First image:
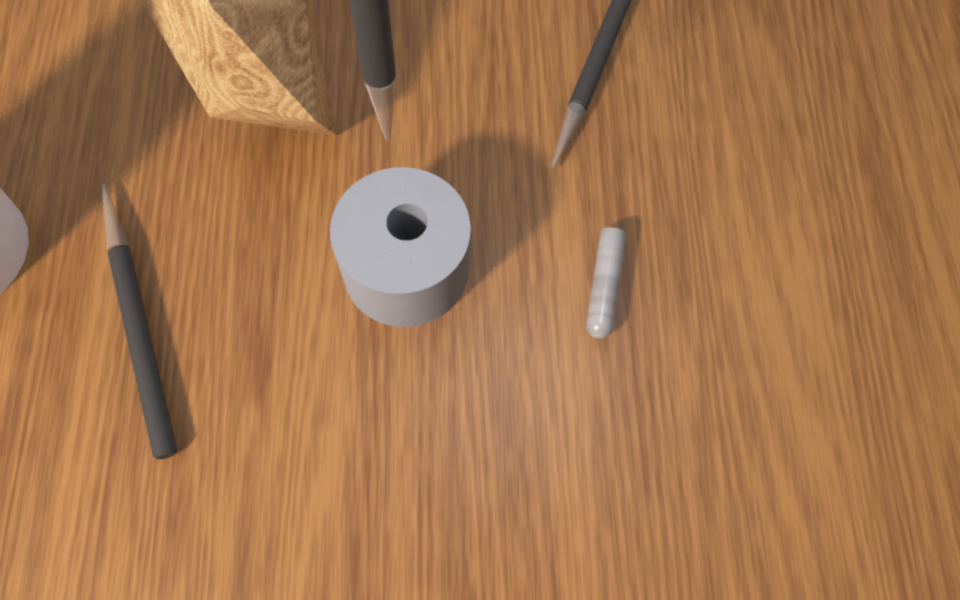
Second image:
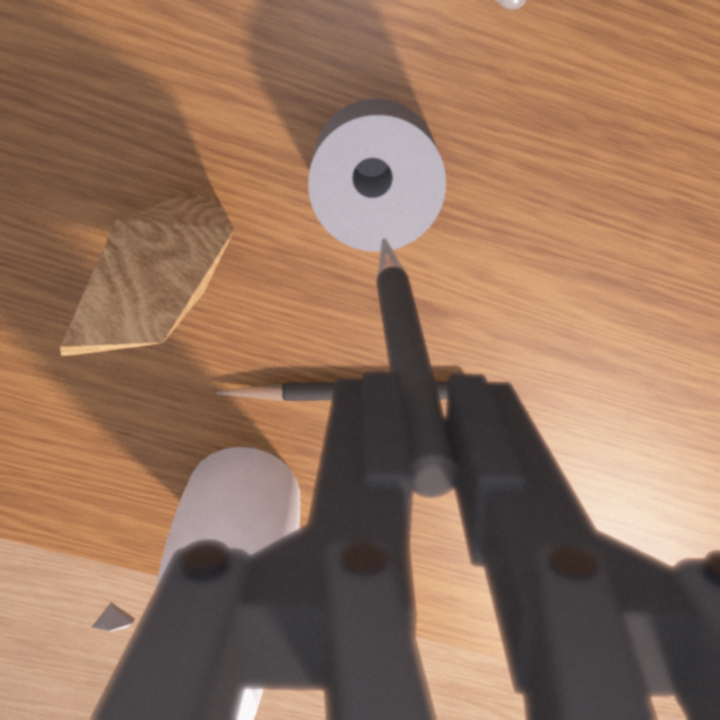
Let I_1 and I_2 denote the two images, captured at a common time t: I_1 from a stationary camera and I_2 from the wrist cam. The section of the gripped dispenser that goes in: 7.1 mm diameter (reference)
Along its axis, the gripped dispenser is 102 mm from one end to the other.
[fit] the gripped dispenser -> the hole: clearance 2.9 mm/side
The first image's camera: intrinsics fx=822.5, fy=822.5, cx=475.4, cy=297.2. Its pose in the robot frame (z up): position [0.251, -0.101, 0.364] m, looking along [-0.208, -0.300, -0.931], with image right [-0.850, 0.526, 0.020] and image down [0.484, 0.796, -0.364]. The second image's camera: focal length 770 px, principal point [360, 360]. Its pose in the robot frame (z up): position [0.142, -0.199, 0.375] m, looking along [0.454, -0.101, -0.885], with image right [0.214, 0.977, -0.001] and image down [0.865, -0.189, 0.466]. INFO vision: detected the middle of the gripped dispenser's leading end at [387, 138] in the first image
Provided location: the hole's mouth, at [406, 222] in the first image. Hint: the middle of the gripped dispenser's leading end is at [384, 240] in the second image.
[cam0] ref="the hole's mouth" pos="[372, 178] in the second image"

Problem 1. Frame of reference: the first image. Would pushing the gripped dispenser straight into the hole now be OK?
Not yet. Swing the gripped dispenser's back end 2.4 deg further from the camera, pivoting on its tip. Shift the gripped dispenser 2.1 mm to the right and 2.8 mm further from the camera. Then slide it straight in.
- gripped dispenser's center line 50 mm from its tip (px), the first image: [370, 7]
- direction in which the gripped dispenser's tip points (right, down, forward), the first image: [-0.03, 0.33, 0.94]
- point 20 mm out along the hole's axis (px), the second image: [373, 195]
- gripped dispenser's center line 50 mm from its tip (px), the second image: [401, 323]
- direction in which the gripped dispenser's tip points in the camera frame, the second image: [-0.04, -0.47, 0.88]
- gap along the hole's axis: 53.1 mm
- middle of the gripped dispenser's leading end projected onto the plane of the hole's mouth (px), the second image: [379, 186]
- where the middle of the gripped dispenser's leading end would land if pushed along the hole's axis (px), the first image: [401, 230]
